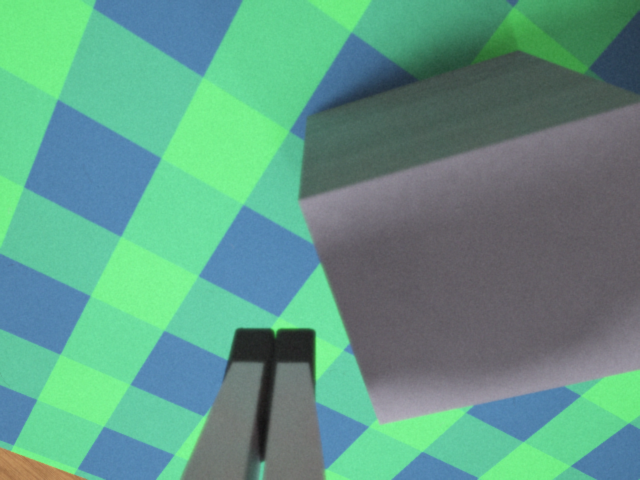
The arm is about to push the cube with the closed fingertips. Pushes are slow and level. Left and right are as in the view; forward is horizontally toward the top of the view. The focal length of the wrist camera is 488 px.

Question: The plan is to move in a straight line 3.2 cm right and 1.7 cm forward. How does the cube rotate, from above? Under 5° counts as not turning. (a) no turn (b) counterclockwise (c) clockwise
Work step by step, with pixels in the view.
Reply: The push goes from (276, 350) to (417, 291).
In the view, it goes mostly right.
The center of mass is at (453, 224). Projected to the push's height, it's at (474, 263).
The push's line passes through the center of mass.
Pushing right, through the center of mass, slides it with almost no turn.
Answer: a

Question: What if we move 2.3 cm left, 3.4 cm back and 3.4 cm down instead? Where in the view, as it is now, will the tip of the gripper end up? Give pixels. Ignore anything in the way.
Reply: (218, 361)

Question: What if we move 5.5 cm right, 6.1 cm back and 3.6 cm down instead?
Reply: (444, 415)
